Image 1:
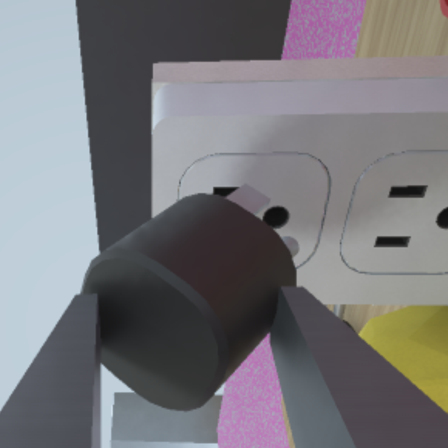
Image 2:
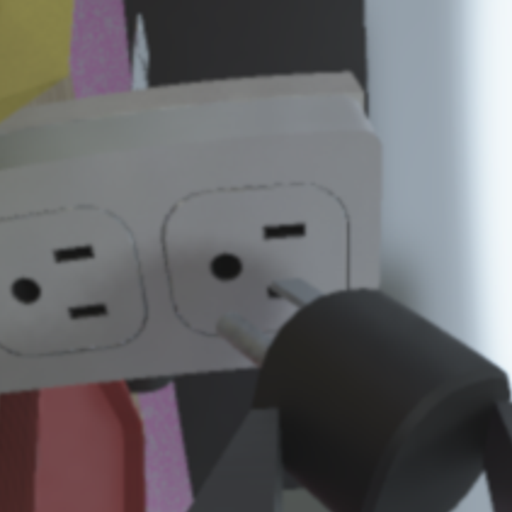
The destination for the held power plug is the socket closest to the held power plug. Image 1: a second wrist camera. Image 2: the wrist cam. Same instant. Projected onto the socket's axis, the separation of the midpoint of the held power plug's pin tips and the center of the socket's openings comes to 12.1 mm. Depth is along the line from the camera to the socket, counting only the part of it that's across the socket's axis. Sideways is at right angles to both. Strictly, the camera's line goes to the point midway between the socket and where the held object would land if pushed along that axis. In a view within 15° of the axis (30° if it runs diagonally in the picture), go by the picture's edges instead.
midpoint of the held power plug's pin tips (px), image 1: (265, 230)
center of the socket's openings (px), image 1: (249, 217)
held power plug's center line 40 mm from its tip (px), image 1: (157, 324)
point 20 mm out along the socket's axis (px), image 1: (261, 266)
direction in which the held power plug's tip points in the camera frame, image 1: [0.62, -0.50, 0.61]
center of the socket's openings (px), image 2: (258, 264)
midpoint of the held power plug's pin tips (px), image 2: (253, 318)
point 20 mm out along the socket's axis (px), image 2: (263, 326)
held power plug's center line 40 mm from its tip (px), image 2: (423, 447)
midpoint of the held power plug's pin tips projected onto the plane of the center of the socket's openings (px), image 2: (251, 282)
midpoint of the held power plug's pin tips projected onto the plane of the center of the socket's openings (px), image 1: (258, 203)
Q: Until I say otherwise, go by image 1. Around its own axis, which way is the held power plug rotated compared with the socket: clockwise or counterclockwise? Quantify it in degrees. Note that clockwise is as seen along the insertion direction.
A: clockwise, 18°
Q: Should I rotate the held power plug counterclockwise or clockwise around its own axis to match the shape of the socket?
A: counterclockwise
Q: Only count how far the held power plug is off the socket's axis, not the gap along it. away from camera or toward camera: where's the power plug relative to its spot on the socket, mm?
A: toward camera, 3 mm
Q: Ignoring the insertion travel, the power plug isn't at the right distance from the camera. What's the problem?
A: It's too close to the camera.
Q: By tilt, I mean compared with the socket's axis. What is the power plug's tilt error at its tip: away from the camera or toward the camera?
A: The tip is off by 14° away from the camera.
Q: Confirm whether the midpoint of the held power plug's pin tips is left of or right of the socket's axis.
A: right
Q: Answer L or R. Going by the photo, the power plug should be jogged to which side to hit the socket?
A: L
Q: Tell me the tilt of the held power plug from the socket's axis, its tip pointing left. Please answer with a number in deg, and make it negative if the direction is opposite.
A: -31
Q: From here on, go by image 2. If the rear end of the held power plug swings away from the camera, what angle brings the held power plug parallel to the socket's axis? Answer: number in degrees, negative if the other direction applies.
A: -1
